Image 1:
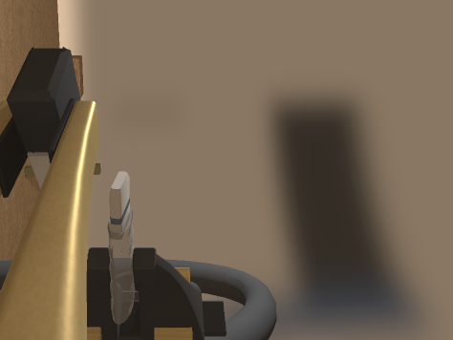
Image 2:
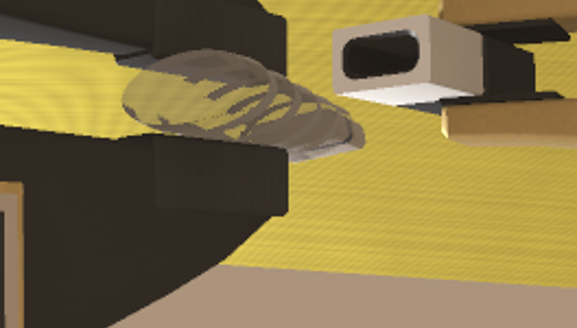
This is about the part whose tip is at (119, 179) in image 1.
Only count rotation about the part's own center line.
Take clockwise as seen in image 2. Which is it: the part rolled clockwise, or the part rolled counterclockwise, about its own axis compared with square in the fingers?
counterclockwise
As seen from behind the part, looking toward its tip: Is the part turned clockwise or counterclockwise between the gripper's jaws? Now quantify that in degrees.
counterclockwise, 10°
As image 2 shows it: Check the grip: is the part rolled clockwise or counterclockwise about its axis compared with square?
counterclockwise
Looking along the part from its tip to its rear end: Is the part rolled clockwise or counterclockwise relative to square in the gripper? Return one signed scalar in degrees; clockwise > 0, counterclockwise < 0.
10
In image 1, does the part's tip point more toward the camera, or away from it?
toward
